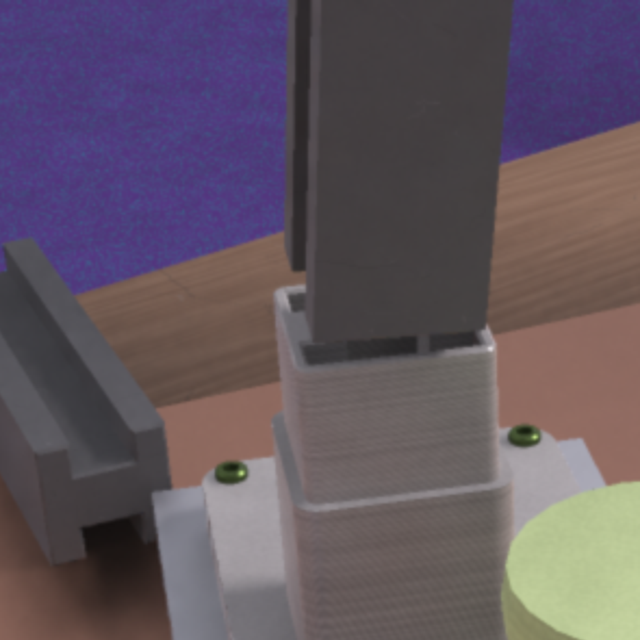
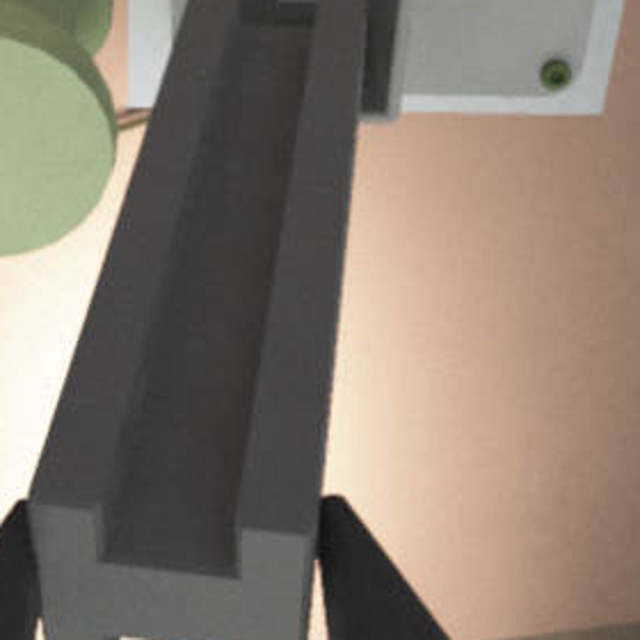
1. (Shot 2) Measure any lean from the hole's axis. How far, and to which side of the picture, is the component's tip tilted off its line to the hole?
10° to the right
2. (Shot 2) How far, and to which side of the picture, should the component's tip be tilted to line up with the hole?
10° to the left
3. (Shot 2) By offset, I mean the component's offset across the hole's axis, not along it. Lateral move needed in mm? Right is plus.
5 mm
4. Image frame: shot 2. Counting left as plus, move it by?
-5 mm
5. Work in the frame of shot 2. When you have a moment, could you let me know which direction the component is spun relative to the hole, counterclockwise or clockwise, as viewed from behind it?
Counterclockwise
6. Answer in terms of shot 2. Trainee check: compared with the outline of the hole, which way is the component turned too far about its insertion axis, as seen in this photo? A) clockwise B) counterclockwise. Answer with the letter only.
B
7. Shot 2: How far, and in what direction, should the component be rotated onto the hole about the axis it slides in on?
2 degrees clockwise
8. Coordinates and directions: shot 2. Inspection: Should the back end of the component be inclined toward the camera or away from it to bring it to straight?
The back end should be inclined 2° toward the camera.
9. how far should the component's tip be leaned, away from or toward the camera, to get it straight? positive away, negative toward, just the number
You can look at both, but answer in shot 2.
+2°
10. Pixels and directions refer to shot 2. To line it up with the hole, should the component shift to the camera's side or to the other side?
the other side
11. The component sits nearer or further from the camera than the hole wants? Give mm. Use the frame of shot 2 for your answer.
Nearer, 2 mm.
